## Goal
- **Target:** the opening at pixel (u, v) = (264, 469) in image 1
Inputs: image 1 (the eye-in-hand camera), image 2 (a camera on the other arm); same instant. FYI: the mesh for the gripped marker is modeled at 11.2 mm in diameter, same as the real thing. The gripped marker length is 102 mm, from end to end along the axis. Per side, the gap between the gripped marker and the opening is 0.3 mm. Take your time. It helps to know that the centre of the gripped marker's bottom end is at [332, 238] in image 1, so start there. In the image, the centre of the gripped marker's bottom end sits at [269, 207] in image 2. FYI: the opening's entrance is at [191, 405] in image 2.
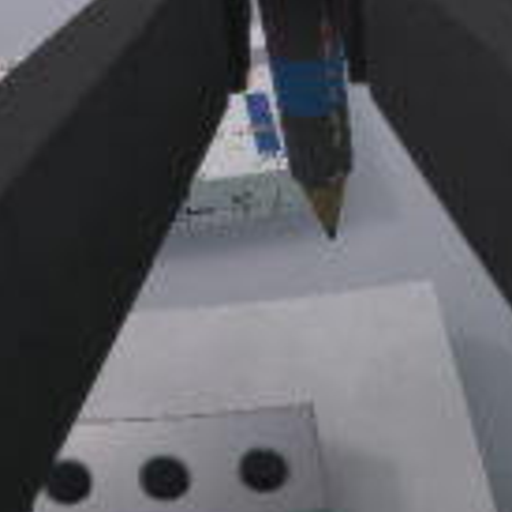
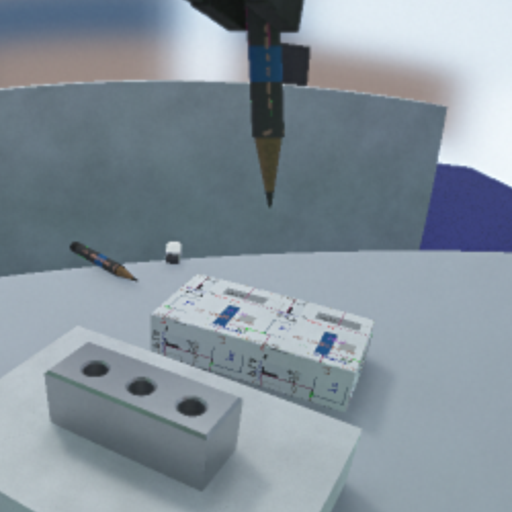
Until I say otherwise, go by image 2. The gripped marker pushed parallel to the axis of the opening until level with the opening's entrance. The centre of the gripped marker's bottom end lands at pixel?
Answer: [247, 394]
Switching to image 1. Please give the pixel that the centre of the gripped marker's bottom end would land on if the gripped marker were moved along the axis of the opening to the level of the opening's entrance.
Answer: [314, 392]
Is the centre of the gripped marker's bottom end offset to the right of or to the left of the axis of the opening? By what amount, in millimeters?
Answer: Right, 11.5 mm
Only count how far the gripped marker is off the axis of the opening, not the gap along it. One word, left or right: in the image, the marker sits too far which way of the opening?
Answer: right
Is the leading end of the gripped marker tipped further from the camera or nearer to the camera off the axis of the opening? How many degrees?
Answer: 0°
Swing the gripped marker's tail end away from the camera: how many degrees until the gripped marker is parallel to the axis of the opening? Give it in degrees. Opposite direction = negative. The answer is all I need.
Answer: 0
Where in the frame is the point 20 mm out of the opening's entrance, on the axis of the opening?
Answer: [263, 446]
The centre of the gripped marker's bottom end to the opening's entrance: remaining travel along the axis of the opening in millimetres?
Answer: 82.5 mm
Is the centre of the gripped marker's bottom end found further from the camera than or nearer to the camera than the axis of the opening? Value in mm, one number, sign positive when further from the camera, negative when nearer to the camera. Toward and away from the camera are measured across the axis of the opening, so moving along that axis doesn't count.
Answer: +23.3
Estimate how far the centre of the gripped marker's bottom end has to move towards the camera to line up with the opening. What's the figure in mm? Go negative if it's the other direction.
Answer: +23.3
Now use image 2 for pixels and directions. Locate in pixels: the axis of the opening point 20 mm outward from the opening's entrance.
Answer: [194, 365]
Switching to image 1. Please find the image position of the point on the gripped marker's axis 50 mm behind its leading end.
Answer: [307, 69]
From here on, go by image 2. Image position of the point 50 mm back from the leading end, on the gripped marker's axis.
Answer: [265, 67]
